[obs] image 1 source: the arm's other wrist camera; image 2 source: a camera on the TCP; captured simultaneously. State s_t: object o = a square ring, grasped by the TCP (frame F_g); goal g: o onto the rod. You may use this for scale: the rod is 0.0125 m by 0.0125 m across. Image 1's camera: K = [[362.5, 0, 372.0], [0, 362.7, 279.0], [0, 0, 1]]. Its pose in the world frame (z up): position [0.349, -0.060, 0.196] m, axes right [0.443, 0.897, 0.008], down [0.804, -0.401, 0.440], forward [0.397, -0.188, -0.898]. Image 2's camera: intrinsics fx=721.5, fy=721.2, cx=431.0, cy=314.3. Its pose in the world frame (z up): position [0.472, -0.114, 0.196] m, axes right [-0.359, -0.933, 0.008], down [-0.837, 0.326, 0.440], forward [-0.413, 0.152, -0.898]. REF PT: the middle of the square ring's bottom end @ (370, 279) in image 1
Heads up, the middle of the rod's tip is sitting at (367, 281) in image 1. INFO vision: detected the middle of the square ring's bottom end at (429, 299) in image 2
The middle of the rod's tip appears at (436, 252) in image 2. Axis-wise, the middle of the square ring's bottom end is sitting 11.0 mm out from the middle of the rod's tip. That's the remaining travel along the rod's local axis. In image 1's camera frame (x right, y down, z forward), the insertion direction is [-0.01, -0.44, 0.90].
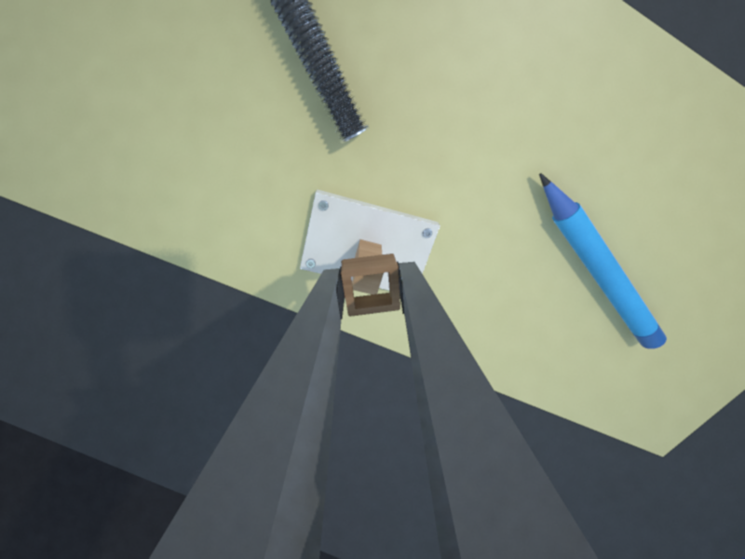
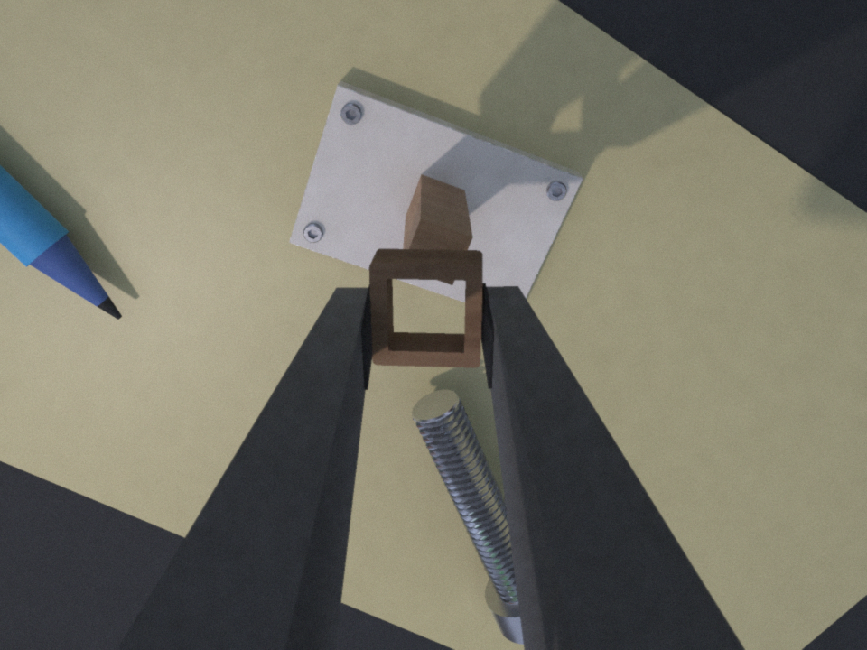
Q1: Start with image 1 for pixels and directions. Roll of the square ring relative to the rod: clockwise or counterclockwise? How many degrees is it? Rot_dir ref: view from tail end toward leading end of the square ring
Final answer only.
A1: counterclockwise, 21 degrees

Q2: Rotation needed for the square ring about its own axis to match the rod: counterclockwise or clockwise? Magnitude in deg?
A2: clockwise, 21 degrees

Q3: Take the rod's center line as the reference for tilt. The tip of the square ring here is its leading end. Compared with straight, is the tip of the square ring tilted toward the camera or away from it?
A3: The tip is tilted 4° toward the camera.

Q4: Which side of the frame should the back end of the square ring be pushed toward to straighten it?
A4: Left

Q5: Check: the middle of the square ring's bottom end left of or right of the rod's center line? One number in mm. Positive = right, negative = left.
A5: +1

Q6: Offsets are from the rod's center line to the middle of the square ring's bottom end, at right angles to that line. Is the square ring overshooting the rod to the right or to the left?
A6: right

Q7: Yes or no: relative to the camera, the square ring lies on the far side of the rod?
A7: No

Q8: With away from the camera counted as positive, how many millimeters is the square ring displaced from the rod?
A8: -7 mm

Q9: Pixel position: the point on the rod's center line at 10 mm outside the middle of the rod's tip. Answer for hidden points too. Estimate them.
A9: (367, 291)

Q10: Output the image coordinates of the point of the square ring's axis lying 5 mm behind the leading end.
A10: (371, 285)

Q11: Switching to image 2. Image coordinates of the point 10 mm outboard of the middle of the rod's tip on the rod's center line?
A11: (437, 269)

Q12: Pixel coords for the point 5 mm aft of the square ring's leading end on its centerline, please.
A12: (427, 307)

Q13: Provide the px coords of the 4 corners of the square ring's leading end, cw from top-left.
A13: (375, 248), (483, 249), (480, 348), (378, 345)

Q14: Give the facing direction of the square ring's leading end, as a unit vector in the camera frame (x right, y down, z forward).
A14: [0.07, -0.37, 0.93]

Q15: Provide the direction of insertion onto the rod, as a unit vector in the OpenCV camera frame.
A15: [-0.01, -0.44, 0.90]

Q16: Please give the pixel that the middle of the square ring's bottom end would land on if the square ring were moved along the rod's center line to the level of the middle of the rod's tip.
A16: (429, 279)

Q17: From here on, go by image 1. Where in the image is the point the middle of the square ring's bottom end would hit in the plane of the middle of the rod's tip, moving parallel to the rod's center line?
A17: (370, 268)
